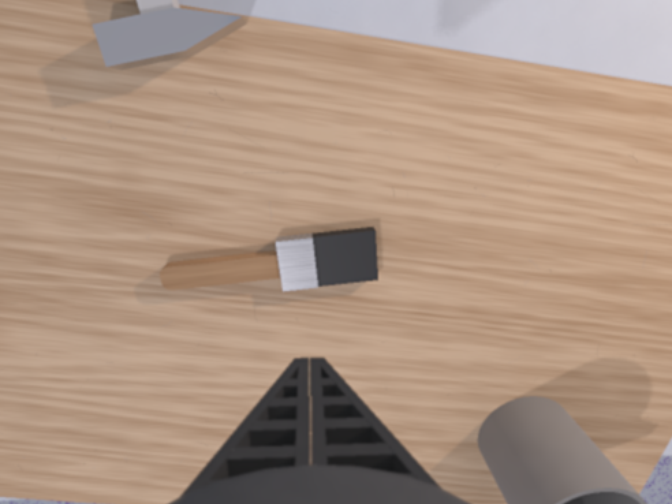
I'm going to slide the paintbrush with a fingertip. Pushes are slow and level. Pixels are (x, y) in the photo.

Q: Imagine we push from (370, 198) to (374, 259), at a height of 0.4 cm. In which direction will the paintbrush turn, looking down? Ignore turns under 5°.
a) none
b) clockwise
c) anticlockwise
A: b
